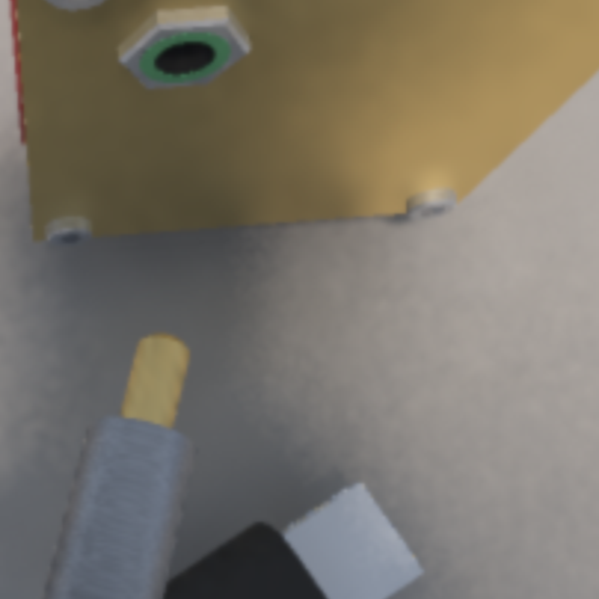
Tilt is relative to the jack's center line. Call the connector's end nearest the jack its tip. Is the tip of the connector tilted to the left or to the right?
The tip is tilted to the right.
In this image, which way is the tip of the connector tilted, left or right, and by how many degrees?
Right, 17 degrees
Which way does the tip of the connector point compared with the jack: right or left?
Right
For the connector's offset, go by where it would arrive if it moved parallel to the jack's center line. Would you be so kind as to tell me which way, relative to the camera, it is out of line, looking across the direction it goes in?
Away from the camera
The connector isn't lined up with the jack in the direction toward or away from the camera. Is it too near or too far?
Too far
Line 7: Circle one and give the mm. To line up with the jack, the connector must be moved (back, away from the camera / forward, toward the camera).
Forward, toward the camera, 5 mm
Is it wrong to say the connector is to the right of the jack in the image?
Yes
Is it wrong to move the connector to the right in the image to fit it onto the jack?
No
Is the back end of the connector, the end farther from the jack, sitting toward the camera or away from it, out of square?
Toward the camera
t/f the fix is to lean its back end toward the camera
false
